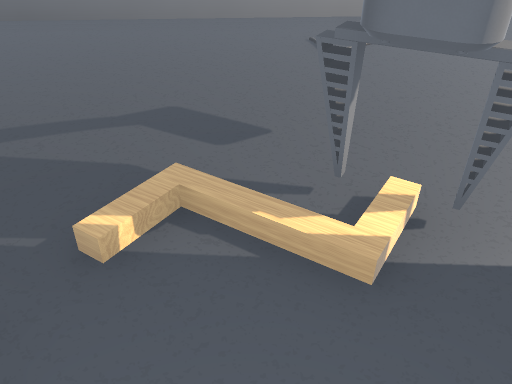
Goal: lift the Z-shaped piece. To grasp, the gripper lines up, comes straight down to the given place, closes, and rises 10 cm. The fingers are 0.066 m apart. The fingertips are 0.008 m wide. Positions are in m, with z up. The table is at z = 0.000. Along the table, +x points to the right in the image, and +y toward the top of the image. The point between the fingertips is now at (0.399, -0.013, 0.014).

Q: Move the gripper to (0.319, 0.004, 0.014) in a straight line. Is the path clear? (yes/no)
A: no
